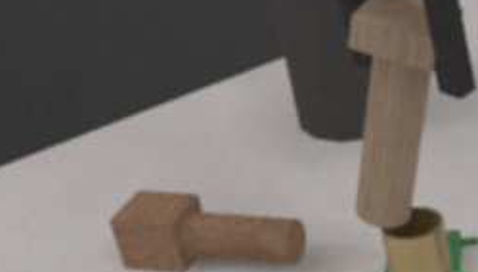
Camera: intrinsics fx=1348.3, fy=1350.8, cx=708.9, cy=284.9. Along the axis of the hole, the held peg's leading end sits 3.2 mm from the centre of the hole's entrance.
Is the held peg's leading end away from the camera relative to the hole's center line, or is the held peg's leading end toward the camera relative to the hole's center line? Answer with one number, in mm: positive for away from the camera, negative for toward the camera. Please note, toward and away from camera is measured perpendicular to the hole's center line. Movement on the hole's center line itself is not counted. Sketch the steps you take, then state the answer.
Tip at (382, 214), hole at (412, 222)
Gap along the axis ≈ 3.2 mm
Pushed straight in, it lands at (383, 219)
Its miss has a component of 7.4 px away from the camera
Scale that way ≈ 1.08 px/mm
Offset = 7.4 / 1.08 = 6.9 mm
Answer: 6.9

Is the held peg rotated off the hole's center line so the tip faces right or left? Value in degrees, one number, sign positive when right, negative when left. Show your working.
Tip at (382, 214)
50 mm back along its center line: (394, 123)
If it were straight, that would be at (365, 120)
The difference has a component of 28.5 px right
At about 2.24 px/mm, that's 28.5 / 2.24 = 12.7 mm
Its top leans asin(12.7 / 50) = 15° that way, so its tip points left
Answer: -15

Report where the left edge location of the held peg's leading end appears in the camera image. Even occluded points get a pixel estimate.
(358, 213)

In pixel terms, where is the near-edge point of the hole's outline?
(414, 237)

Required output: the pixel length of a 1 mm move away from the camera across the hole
1.1
